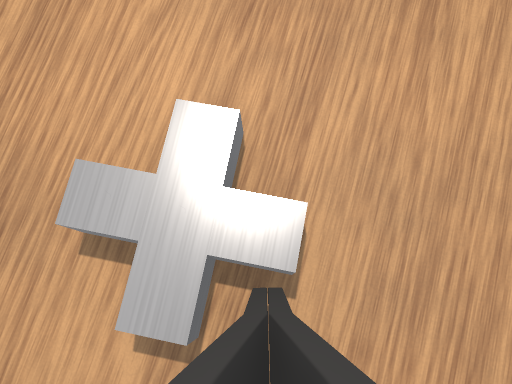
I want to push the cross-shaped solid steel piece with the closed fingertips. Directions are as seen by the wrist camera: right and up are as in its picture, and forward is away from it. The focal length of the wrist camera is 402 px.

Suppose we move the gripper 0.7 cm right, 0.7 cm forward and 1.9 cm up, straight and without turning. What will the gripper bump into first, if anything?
The cross-shaped solid steel piece

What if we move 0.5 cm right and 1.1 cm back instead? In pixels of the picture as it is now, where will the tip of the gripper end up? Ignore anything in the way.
(289, 337)

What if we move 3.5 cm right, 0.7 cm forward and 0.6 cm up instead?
(377, 297)
